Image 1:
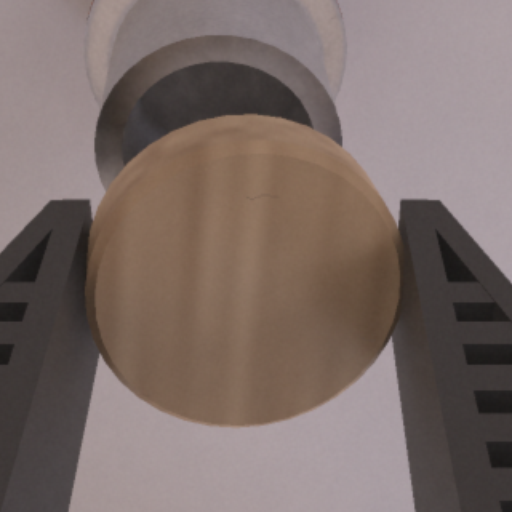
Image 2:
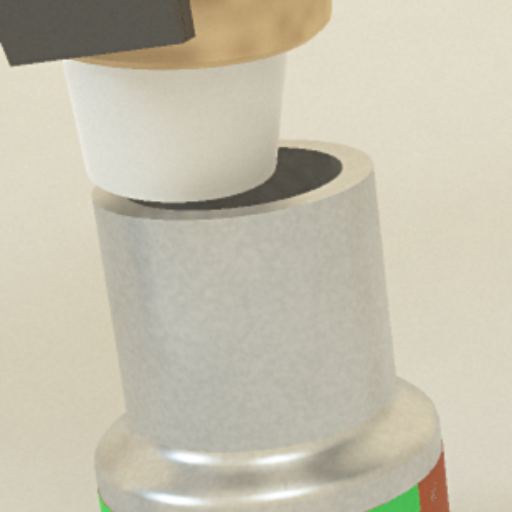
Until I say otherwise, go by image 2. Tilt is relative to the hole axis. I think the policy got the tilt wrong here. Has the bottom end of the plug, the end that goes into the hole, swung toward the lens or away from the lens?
away
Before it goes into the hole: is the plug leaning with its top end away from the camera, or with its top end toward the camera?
toward
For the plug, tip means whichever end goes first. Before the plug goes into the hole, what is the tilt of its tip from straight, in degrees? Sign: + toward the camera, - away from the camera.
-7°
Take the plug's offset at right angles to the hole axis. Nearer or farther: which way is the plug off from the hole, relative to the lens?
Farther
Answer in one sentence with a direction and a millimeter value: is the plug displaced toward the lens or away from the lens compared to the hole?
It is displaced 1.2 mm away from the lens.
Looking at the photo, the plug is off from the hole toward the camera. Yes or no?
No
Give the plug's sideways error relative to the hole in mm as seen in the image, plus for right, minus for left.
-5.4 mm
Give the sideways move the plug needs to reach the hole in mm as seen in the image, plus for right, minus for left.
+5.4 mm
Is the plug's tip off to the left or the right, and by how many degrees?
The left, 5°
